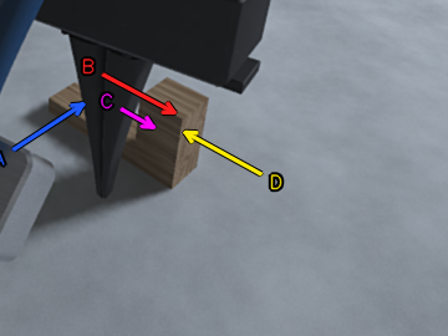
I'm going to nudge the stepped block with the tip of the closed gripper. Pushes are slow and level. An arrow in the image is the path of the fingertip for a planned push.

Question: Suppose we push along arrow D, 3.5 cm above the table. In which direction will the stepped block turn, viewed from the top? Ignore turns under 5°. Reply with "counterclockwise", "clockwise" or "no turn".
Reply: no turn
